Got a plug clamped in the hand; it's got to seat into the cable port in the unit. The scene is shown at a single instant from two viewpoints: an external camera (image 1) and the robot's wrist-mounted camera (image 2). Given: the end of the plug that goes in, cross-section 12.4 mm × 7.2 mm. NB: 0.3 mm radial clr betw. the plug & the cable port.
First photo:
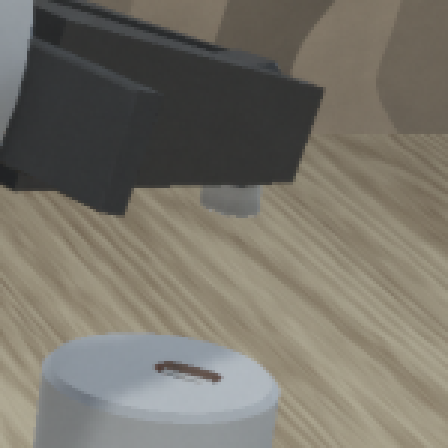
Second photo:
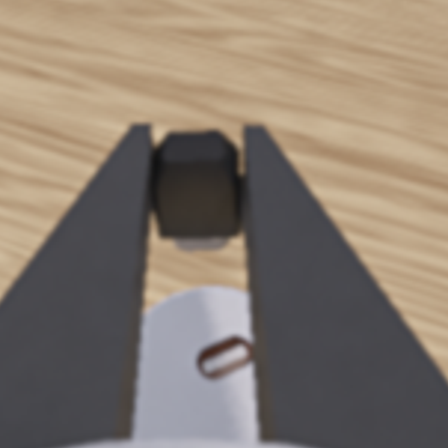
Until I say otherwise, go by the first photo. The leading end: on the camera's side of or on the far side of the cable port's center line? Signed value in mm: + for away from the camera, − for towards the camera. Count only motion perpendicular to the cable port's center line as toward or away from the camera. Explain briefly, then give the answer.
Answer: The first photo: leading end at [229, 209], cable port at [187, 373]
The second photo: leading end at [201, 236], cable port at [224, 357]
Let g be the gap along the axis, d the offset away from the first photo's camera, and s the offset to the right in the first photo
s ≈ 3.4 mm
In the first photo it looks 30.4 mm out along the axis: 0.94 g + 0.34 d = 30.4
In the second photo it looks -5.4 mm across the axis (right is positive): -0.76 d + 0.65 s = -5.4
Solving: g = 28.7 mm, d = 10.0 mm
=> 10.0
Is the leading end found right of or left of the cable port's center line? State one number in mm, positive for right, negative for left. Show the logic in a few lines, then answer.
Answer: Leading end at [229, 209], cable port at [187, 373]
Gap along the axis ≈ 28.7 mm
Pushed straight in, it lands at [208, 356]
Its miss has a component of 18.6 px right
Scale that way ≈ 5.41 px/mm
Offset = 18.6 / 5.41 = 3.4 mm
=> 3.4
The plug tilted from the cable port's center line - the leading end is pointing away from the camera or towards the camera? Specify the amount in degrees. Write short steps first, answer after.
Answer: If it were straight, the plug would be seen about 73° from end-on
It's seen about 74° from end-on
Its top leans 74 - 73 = 1° away from the camera, so its leading end points towards the camera
=> Towards, 1°
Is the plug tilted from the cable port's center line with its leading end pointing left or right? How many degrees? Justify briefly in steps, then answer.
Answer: Leading end at [229, 209]
20 mm back along its center line: [238, 101]
If it were straight, that would be at [243, 102]
The difference has a component of 5.1 px left
At about 5.59 px/mm, that's 5.1 / 5.59 = 0.9 mm
Its top leans asin(0.9 / 20) = 3° that way, so its leading end points right
=> Right, 3°
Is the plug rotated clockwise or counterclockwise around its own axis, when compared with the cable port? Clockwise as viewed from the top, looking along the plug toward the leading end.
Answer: Clockwise
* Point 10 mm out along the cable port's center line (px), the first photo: [194, 321]
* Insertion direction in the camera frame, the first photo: [-0.07, 0.89, 0.45]
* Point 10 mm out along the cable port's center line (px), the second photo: [225, 331]
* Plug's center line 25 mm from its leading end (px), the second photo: [194, 155]
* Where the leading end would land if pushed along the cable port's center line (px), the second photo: [202, 316]
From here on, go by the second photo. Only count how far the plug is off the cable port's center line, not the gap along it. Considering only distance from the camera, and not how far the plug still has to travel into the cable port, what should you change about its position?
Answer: Move it closer to the camera
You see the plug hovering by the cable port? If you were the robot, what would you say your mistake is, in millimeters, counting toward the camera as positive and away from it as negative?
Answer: -9.3 mm
